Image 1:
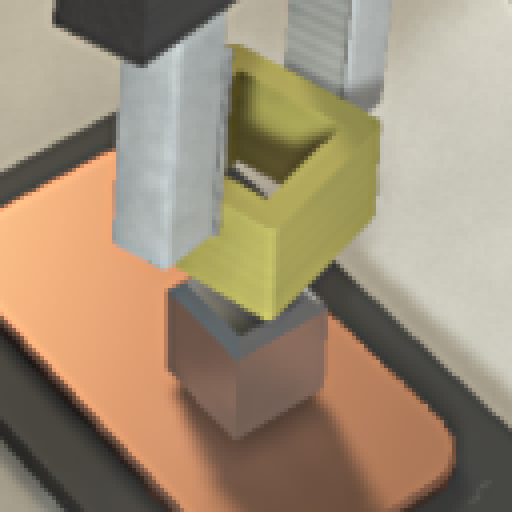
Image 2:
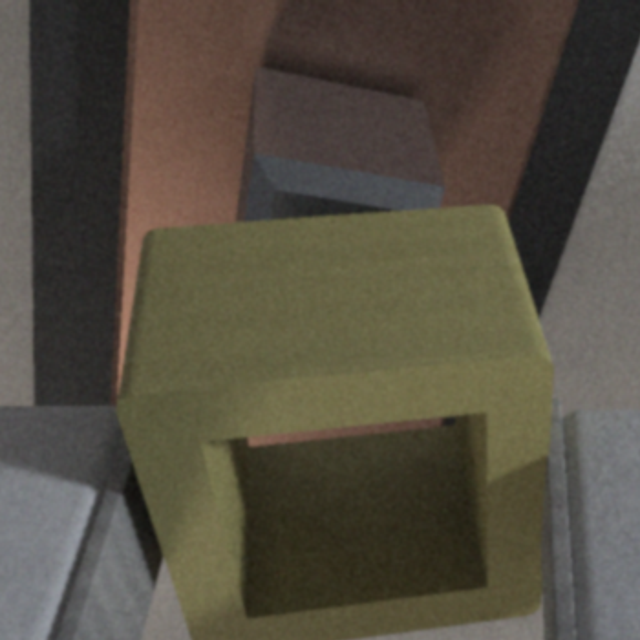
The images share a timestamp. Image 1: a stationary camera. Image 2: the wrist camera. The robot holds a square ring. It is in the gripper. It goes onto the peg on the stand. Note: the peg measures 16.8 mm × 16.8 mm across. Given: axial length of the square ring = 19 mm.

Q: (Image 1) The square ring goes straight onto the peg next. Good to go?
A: No. Roll the square ring 15° clockwise, as seen from its rear end. Then push it straight on.
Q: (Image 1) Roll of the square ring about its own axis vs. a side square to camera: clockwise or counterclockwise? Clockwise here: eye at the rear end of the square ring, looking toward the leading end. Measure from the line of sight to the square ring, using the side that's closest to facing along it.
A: clockwise
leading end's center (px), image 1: (250, 224)
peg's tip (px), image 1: (247, 289)
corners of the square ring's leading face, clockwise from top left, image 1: (120, 236), (231, 131), (379, 213), (270, 324)
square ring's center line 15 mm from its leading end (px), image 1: (252, 151)
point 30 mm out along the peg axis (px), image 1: (251, 145)
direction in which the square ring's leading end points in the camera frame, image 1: [0.02, 0.78, 0.62]
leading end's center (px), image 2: (344, 355)
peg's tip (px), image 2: (337, 263)
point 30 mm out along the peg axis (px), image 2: (359, 498)
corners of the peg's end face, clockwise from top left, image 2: (275, 189), (421, 214), (392, 328), (256, 310)
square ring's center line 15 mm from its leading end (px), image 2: (355, 485)
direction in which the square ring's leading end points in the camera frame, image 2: [-0.19, -0.68, 0.71]
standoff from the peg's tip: 14 mm
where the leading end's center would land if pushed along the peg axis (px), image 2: (336, 263)
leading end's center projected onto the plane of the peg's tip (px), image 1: (248, 289)
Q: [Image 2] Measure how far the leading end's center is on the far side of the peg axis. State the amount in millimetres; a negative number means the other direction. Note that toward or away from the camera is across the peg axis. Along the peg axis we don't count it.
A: 0
